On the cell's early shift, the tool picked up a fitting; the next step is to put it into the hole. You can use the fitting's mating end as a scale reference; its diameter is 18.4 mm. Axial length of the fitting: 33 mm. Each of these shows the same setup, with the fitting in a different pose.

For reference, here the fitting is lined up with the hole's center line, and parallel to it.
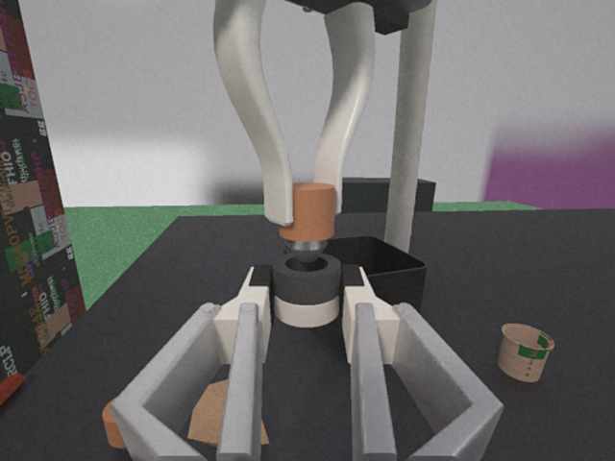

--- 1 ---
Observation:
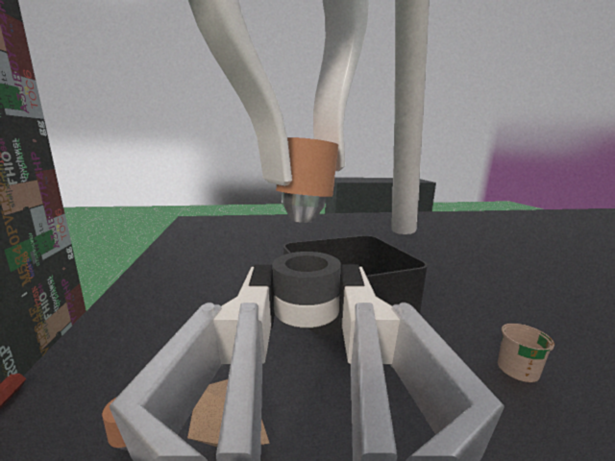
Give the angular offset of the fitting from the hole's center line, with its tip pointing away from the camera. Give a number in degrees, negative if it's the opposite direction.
-5

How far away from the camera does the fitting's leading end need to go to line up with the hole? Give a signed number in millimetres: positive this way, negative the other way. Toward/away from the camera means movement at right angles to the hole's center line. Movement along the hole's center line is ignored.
2

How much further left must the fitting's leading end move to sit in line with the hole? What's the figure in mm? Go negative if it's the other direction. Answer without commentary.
-2

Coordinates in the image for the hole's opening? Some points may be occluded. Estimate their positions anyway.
[306, 263]

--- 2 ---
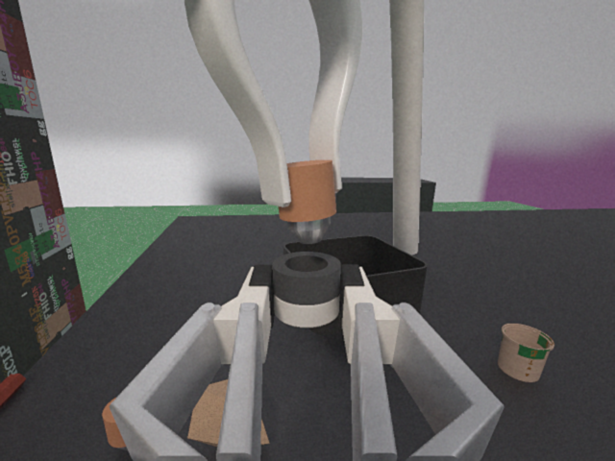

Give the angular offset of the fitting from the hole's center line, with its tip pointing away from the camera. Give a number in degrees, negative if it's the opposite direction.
1

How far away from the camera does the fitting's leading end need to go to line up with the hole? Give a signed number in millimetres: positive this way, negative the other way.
3

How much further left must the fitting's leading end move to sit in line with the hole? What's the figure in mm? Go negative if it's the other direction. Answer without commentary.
2

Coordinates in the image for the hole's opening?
[306, 263]

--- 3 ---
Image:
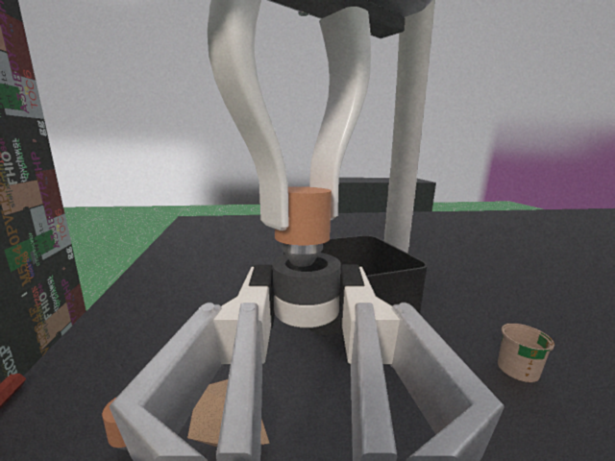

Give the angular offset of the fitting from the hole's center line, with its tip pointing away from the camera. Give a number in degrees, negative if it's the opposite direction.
-2

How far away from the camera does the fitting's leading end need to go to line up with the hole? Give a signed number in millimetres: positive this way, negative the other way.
1

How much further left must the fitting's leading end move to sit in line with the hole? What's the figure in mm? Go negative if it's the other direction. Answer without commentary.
-2

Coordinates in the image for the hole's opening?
[306, 263]

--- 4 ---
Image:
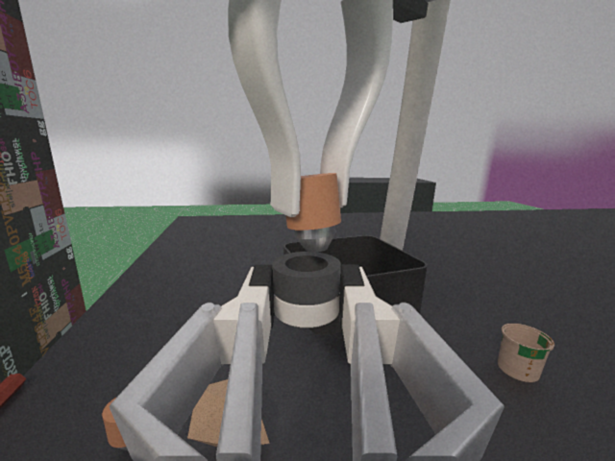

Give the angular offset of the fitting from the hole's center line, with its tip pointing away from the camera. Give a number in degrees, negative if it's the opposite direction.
-3

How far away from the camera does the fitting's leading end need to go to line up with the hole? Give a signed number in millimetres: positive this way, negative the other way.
-1

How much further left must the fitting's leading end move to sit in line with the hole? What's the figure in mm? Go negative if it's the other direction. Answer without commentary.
5

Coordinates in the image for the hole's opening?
[306, 263]

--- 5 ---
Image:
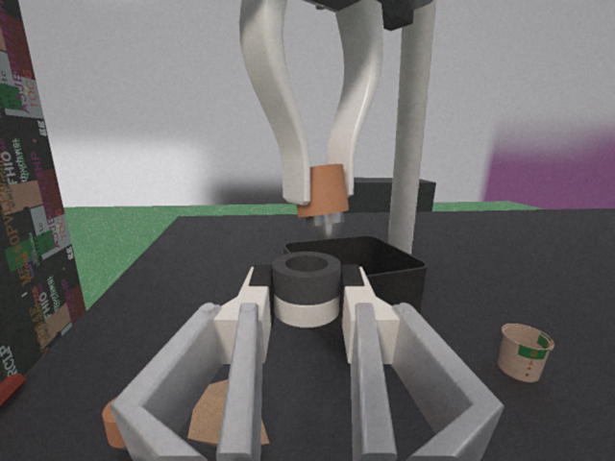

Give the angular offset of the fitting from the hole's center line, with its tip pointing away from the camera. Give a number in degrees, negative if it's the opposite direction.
-10

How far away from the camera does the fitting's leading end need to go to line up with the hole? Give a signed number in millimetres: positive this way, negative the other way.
-9

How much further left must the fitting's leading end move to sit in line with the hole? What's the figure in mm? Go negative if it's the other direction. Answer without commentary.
9

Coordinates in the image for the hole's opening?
[306, 263]

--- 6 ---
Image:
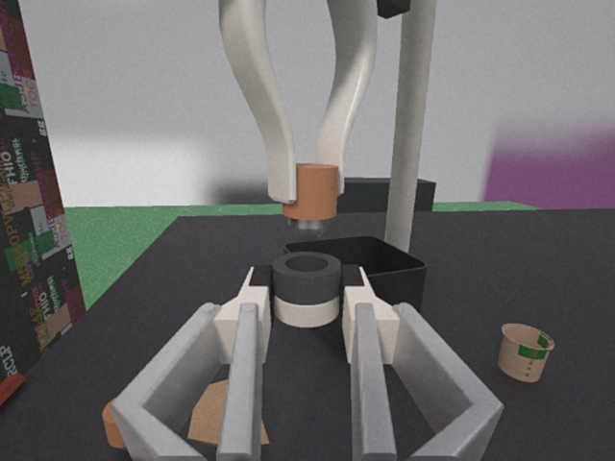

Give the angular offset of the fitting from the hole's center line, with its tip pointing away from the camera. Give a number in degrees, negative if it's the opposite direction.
1

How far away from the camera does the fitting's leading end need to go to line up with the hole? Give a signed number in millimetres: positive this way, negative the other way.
-4

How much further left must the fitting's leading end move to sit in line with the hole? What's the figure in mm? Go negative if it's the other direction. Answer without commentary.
1

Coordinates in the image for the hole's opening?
[306, 263]

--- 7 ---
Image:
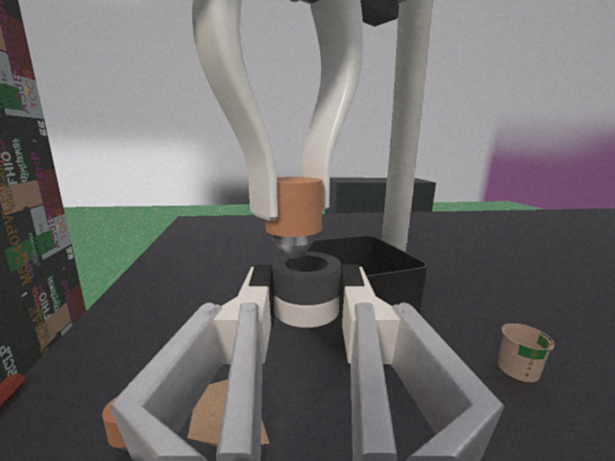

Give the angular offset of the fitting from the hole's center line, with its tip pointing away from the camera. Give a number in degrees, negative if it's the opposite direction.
0

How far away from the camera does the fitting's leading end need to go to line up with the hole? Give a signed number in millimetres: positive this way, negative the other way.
2

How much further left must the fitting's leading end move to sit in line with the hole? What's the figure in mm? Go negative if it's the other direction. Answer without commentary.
-6

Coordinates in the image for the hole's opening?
[306, 263]
